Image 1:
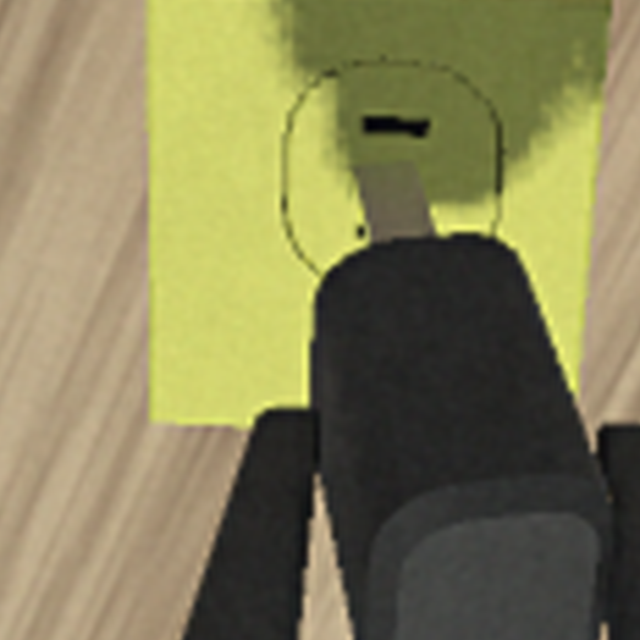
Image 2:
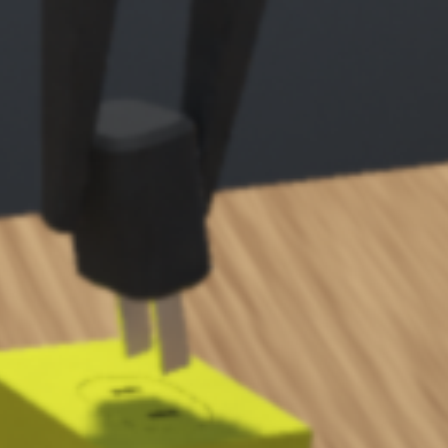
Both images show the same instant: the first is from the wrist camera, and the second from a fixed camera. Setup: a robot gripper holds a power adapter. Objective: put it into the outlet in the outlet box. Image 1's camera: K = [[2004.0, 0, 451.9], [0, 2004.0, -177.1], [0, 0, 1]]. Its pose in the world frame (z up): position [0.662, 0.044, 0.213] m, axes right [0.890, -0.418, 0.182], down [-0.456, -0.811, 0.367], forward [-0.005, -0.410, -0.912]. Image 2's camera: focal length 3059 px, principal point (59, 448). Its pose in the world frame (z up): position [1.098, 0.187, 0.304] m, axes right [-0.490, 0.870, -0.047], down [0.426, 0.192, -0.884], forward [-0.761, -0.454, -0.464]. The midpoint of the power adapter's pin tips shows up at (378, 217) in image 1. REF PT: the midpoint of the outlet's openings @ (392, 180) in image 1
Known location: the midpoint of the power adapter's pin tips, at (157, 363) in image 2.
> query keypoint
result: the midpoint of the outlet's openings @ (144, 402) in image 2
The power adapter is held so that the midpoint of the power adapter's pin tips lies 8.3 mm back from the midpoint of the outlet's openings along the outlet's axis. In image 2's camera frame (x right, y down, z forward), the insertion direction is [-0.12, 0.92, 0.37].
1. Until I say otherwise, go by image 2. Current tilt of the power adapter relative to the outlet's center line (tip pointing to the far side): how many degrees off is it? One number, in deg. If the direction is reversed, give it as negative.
3

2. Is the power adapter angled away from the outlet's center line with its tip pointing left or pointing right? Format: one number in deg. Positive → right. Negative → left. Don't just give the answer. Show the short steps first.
Tip at (157, 363)
30 mm back along its center line: (136, 216)
If it were straight, that would be at (177, 214)
The difference has a component of 41.0 px left
At about 5.32 px/mm, that's 41.0 / 5.32 = 7.7 mm
Its tail end leans asin(7.7 / 30) = 15° that way, so its tip points right
Final answer: 15
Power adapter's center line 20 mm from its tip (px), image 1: (418, 359)
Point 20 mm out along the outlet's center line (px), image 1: (383, 293)
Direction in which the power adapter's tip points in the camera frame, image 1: [-0.21, -0.47, 0.85]
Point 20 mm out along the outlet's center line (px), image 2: (158, 304)
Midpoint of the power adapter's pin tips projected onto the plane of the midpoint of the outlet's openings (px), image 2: (151, 403)
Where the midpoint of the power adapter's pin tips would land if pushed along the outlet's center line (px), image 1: (381, 173)

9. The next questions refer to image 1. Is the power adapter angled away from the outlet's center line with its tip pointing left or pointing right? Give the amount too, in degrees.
14 degrees left

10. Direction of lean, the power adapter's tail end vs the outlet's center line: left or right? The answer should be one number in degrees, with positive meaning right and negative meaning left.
14
